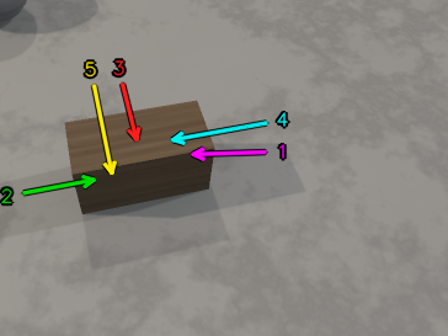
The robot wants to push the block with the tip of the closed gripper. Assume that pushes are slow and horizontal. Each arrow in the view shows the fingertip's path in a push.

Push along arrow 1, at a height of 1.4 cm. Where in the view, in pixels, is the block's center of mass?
(139, 157)

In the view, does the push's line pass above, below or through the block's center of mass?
Through it

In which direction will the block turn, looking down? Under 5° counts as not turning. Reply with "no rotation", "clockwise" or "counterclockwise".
no rotation
